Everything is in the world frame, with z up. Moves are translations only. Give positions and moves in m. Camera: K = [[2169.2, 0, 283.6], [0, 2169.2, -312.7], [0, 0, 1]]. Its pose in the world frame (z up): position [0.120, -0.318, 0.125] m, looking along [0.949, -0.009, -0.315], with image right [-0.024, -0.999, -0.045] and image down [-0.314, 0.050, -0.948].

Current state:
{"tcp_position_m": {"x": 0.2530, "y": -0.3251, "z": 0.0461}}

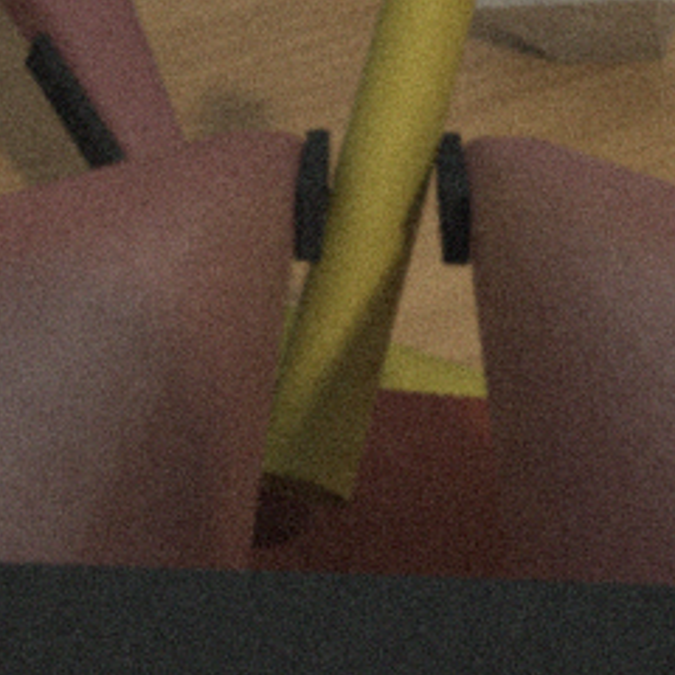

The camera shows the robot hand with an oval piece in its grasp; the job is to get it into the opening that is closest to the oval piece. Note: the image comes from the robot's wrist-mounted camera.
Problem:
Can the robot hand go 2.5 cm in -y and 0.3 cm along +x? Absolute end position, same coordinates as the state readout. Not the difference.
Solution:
{"x": 0.2560, "y": -0.3501, "z": 0.0461}
